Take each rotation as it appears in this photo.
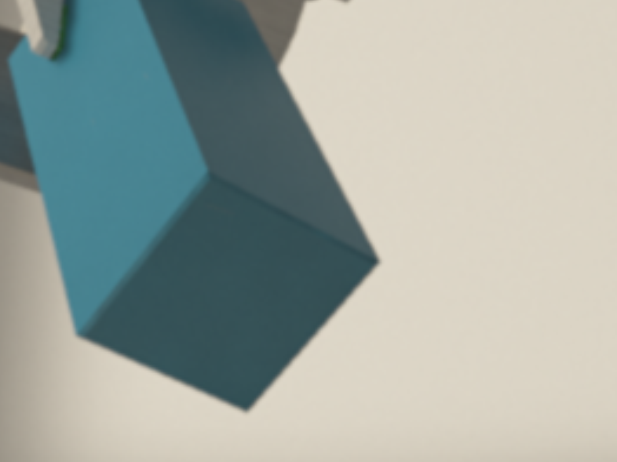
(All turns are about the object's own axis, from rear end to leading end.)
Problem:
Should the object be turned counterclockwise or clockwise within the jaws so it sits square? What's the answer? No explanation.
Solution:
Counterclockwise
